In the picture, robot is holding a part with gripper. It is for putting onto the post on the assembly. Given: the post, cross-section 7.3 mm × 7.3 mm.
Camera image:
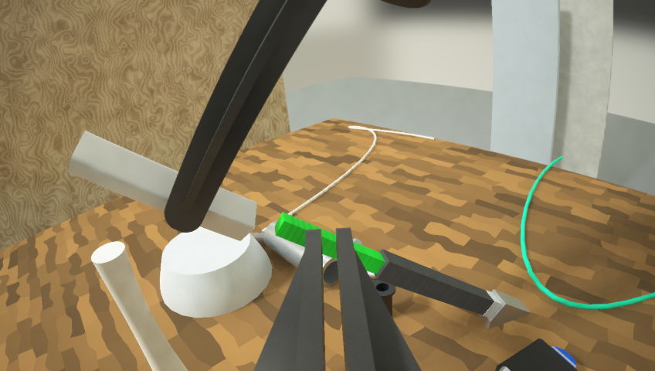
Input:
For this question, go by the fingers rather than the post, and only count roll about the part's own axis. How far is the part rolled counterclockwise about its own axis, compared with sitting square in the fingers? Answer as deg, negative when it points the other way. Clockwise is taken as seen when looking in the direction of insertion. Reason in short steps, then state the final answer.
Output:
Across its leading end, its midline runs from (247, 235) to (250, 209)
Square in the fingers, that would run from (250, 231) to (246, 213)
So it's rolled about 26° clockwise
Final answer: -26
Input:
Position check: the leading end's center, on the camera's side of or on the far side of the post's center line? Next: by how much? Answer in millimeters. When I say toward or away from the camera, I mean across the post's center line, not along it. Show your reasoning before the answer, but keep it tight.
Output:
Leading end at (248, 222), post at (279, 223)
Gap along the axis ≈ 11.3 mm
Pushed straight on, it lands at (274, 232)
Its miss has a component of 1.2 px away from the camera
Scale that way ≈ 0.67 px/mm
Offset = 1.2 / 0.67 = 1.8 mm
Final answer: 1.8 mm to the far side
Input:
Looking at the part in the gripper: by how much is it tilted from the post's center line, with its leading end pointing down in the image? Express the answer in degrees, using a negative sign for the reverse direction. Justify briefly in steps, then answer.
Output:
Leading end at (248, 222)
50 mm back along its center line: (129, 173)
If it were straight, that would be at (132, 170)
The difference has a component of 3.9 px down in the image
At about 2.73 px/mm, that's 3.9 / 2.73 = 1.4 mm
Its back end leans asin(1.4 / 50) = 2° that way, so its leading end points up in the image
Final answer: -2
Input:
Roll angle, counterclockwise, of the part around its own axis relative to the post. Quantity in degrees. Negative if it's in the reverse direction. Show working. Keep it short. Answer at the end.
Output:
Across its leading end, its midline runs from (247, 235) to (250, 209)
Matched to the post, that would run from (250, 231) to (246, 213)
So it's rolled about 26° clockwise
Final answer: -26
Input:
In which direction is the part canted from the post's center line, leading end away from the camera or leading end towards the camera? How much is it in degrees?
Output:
10 degrees away
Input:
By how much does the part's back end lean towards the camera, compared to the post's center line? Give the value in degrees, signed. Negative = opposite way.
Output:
10
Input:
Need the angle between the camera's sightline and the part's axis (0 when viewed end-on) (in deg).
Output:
69
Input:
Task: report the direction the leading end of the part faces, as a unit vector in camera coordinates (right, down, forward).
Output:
[0.78, 0.37, 0.51]
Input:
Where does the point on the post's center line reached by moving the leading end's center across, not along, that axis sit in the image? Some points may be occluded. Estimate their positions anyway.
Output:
(253, 212)
